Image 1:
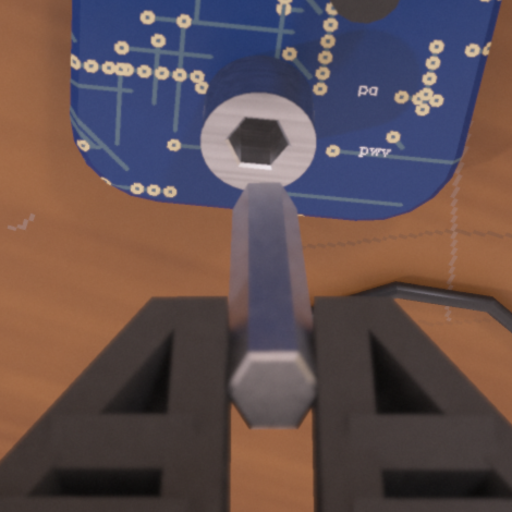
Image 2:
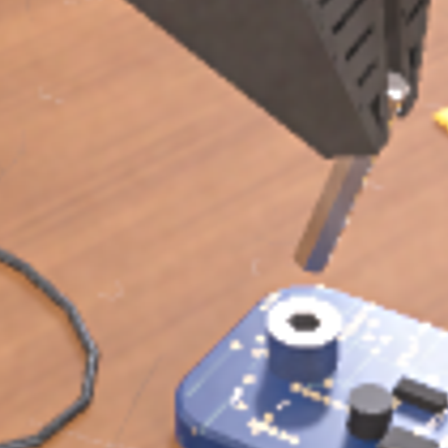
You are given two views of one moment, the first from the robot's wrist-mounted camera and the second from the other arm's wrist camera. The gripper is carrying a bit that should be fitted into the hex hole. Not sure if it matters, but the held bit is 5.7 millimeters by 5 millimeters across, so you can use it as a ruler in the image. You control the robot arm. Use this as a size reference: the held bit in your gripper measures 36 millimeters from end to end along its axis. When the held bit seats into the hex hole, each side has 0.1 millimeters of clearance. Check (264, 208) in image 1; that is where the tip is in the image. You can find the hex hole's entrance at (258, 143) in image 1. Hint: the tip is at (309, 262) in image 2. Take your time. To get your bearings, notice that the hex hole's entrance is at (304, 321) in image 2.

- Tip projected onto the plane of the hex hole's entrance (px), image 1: (264, 138)
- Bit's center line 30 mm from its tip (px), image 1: (271, 349)

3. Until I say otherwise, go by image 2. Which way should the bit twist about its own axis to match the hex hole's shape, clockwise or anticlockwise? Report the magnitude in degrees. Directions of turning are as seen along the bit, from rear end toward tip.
Clockwise, 7°

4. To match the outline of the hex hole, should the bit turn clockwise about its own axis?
Yes
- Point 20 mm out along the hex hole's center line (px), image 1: (256, 268)

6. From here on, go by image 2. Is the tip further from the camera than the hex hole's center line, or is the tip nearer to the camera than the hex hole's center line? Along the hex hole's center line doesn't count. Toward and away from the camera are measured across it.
Nearer

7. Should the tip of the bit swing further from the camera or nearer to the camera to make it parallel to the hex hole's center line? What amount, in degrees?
Nearer, 7°

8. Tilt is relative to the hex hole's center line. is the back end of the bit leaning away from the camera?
no
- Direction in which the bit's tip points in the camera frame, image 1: [0.01, -0.29, 0.96]
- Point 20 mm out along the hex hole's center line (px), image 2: (310, 215)

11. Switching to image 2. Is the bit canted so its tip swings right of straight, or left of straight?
Left

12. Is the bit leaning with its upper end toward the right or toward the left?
Its upper end is leaning toward the right.
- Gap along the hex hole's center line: 12.0 mm
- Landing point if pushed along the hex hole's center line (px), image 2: (305, 324)
